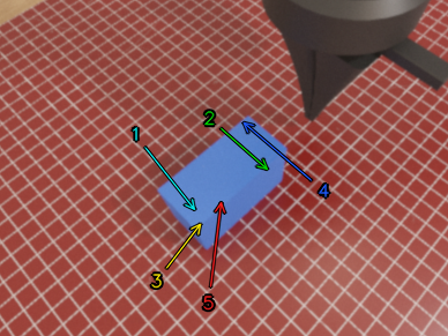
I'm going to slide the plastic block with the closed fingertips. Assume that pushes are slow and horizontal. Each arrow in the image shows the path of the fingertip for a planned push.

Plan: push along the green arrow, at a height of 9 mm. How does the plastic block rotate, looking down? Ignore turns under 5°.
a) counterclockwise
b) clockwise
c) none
b
